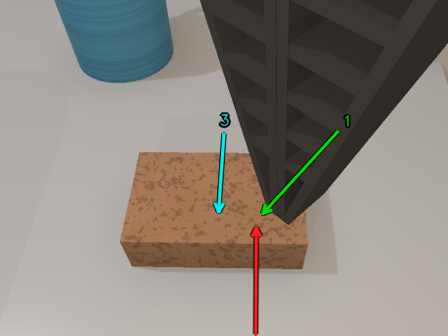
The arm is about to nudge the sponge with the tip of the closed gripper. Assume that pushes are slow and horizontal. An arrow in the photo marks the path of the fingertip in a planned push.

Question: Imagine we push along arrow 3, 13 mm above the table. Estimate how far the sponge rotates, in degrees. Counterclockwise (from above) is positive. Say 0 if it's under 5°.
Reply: 0
